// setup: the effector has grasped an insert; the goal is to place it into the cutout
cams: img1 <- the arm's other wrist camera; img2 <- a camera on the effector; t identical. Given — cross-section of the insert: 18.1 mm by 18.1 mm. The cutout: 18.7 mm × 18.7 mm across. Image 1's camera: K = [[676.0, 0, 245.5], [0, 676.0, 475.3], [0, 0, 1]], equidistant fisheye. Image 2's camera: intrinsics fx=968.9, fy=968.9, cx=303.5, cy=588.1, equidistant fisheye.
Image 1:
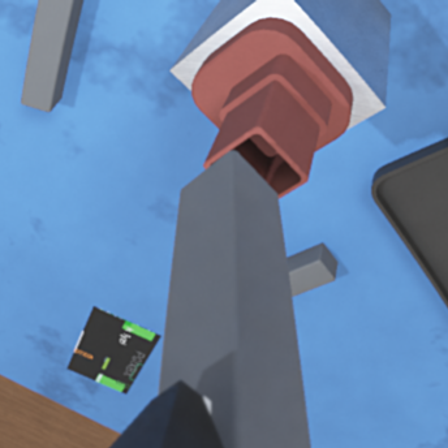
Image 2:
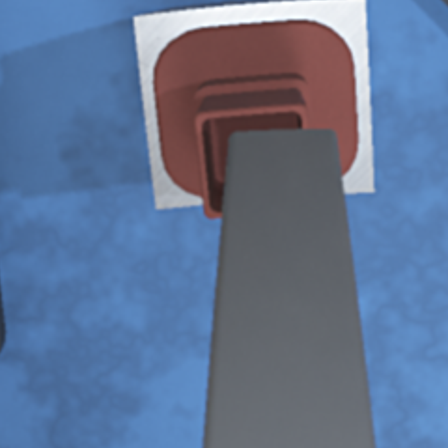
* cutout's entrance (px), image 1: [255, 172]
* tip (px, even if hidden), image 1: [229, 192]
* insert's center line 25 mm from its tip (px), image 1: [229, 242]
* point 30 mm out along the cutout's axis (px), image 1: [232, 239]
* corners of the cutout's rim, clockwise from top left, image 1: [206, 166], [257, 131], [304, 179], [252, 211]
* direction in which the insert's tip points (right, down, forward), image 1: [-0.02, -0.77, 0.64]
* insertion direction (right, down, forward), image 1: [0.19, -0.84, 0.51]
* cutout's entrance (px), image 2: [254, 162]
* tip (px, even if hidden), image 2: [284, 174]
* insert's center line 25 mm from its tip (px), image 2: [285, 245]
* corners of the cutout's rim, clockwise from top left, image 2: [200, 119], [301, 110], [307, 205], [210, 213]
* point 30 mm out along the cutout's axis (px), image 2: [254, 195]
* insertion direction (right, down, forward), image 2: [-0.04, -0.58, 0.81]
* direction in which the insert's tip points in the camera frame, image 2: [-0.02, -0.77, 0.64]
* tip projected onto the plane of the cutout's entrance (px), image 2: [282, 158]
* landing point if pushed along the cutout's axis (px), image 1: [241, 160]

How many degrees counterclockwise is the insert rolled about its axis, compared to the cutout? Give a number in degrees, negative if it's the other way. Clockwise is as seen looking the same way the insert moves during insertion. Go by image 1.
-2

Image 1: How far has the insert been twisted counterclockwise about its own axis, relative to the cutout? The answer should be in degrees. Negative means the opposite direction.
-2

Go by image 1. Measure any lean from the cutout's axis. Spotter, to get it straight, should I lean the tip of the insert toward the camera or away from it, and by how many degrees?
Toward the camera, 12°

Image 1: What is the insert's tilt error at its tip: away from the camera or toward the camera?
The tip is off by 12° away from the camera.

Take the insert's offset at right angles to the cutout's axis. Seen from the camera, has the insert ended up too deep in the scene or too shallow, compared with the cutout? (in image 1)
Too shallow

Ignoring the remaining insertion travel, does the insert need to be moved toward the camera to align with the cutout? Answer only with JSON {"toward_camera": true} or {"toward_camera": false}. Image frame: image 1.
{"toward_camera": false}

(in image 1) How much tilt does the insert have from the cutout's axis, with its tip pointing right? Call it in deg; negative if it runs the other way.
-9

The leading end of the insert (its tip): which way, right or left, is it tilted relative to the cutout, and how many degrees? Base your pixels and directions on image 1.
Left, 9°

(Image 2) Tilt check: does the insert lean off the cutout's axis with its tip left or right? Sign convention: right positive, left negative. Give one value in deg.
1

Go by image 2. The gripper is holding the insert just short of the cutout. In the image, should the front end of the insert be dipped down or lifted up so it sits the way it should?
down

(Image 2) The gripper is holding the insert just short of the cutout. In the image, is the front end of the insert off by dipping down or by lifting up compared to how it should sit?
up
